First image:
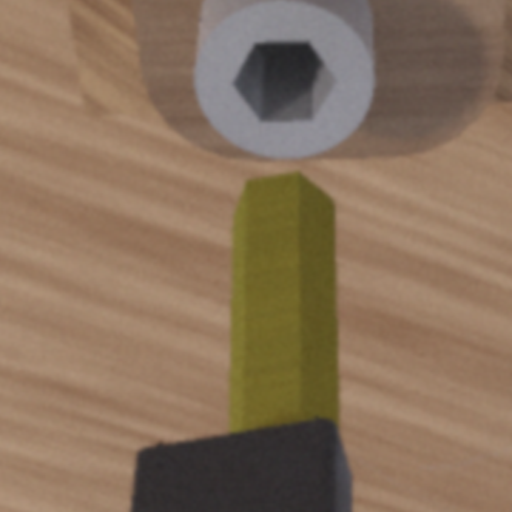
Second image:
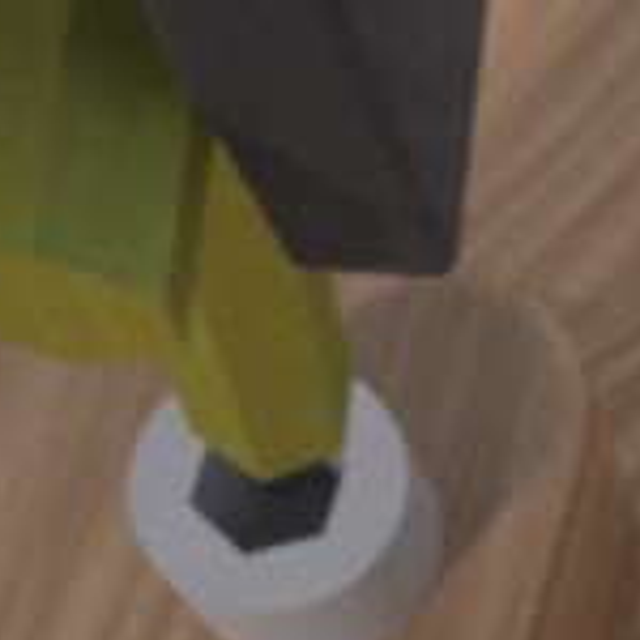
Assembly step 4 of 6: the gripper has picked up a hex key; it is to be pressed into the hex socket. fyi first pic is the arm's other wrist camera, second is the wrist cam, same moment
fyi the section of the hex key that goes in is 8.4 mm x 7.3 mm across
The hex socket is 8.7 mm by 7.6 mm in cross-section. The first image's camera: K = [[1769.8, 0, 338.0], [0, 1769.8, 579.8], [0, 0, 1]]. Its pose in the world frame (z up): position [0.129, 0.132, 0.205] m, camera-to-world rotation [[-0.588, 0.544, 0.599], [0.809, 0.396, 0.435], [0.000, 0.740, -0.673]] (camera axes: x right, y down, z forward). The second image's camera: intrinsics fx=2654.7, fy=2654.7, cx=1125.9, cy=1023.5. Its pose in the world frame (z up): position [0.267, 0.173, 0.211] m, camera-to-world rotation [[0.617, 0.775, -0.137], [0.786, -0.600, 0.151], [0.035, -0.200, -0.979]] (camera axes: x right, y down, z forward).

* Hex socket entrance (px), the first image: [284, 82]
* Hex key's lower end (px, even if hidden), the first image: [283, 203]
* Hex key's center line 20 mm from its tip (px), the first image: [283, 397]
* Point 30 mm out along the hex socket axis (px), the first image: [275, 313]
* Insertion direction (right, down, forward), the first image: [0.00, -0.74, 0.67]
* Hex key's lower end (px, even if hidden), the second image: [274, 406]
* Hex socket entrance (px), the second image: [268, 481]
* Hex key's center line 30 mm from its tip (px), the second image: [176, 94]
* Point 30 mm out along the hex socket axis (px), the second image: [69, 199]
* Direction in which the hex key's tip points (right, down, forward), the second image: [-0.19, 0.17, 0.97]
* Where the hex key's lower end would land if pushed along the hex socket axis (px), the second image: [334, 499]
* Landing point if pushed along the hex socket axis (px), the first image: [286, 121]

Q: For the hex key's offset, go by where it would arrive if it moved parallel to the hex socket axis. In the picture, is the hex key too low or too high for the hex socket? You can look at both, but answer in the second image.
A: It's too low in the picture.

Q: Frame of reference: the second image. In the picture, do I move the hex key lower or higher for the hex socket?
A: Move it higher in the picture.

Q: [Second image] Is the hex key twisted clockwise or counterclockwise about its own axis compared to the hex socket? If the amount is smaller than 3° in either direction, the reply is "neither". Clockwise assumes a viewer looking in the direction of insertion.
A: Counterclockwise

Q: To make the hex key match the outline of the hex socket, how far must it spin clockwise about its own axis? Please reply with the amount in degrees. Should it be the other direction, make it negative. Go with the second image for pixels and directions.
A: 10

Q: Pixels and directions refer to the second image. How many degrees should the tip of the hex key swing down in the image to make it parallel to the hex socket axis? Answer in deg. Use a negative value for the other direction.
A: 1

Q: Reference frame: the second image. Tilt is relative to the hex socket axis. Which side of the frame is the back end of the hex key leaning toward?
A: Right

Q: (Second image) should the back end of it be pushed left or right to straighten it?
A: left

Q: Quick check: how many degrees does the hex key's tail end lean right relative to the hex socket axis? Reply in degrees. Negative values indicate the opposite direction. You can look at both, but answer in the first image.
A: 2

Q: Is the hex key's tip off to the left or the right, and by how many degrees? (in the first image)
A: The left, 2°
